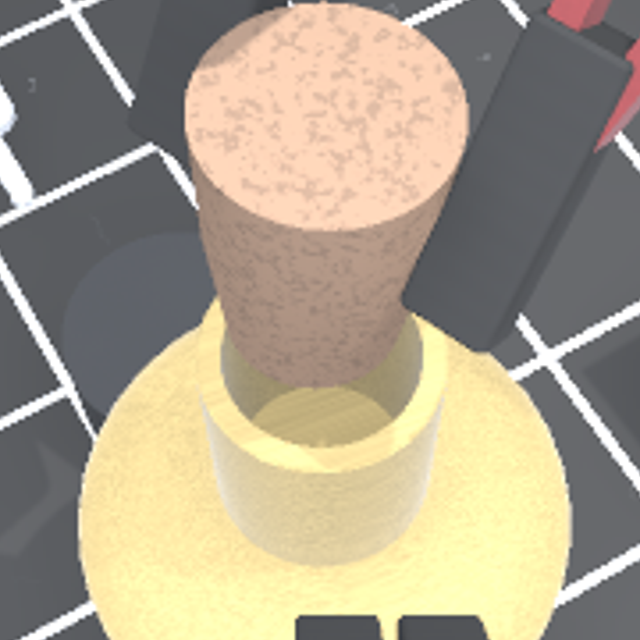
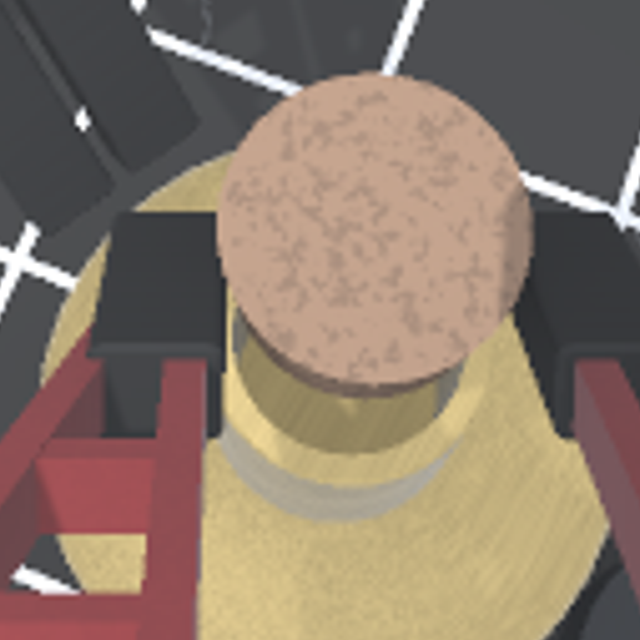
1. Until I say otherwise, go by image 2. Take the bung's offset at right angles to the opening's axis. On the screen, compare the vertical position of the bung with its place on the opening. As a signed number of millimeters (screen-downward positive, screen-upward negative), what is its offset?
-1 mm
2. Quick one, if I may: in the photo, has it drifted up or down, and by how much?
Up, 1 mm
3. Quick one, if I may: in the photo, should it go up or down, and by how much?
Down, 1 mm
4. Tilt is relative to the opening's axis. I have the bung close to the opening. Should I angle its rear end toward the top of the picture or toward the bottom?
Top
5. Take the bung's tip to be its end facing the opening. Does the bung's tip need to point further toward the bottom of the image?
Yes
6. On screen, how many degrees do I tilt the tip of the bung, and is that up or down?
3°, down
